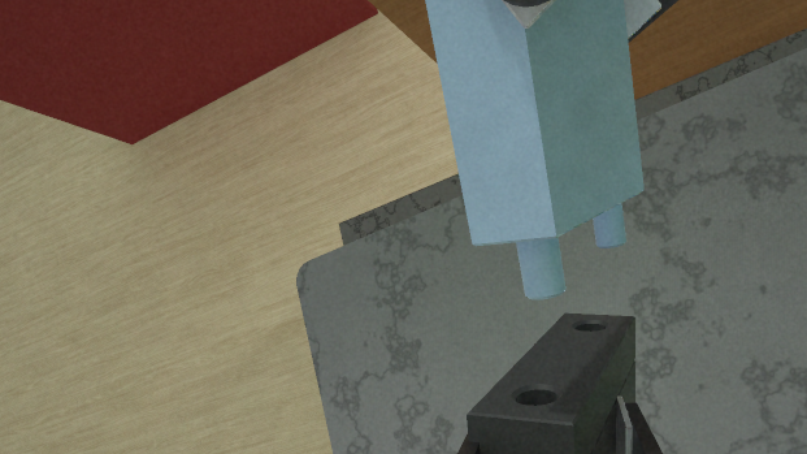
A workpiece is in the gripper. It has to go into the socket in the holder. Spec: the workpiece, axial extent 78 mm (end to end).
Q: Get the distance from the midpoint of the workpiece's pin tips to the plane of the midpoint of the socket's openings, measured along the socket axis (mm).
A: 20.5
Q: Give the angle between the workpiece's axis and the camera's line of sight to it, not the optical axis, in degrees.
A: 78.8
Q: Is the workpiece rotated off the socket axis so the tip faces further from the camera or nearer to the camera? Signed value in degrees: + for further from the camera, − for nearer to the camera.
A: -1.0
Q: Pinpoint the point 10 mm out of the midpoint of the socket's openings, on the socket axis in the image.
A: (565, 311)
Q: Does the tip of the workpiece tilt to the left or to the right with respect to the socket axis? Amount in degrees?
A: 6.4 deg right
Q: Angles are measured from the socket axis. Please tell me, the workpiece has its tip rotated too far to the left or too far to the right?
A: Too far to the right.
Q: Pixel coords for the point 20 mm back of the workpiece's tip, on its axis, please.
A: (569, 165)
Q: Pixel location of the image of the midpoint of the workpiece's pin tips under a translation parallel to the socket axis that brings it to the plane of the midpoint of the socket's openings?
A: (586, 361)
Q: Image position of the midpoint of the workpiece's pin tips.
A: (584, 266)
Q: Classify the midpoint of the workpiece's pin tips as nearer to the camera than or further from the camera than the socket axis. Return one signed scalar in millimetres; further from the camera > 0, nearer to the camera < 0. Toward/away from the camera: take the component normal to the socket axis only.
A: -4.2
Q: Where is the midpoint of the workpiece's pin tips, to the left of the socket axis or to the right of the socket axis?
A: Right
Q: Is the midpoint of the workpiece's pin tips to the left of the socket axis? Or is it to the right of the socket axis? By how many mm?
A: 4.1 mm right
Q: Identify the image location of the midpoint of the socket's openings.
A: (567, 354)
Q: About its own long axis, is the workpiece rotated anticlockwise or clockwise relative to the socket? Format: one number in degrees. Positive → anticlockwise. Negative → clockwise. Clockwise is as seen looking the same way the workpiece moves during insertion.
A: -3.7
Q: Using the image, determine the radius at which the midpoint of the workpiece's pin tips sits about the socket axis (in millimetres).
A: 5.8
